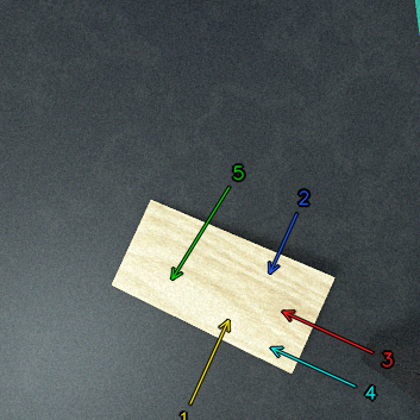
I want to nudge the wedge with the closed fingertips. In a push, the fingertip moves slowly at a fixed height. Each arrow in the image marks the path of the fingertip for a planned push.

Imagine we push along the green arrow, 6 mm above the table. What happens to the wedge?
It slides, and turns counterclockwise by about 35° (seen from above).
